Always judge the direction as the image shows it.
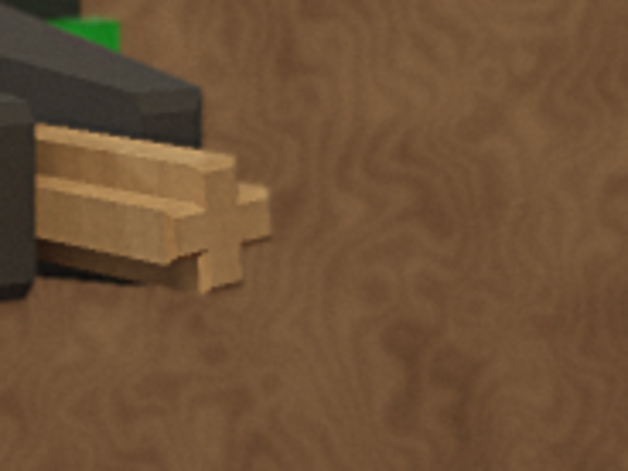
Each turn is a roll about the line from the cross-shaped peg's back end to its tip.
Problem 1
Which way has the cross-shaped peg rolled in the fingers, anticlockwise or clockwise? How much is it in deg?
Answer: Anticlockwise, 5°

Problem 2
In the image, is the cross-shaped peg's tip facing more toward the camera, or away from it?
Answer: Toward
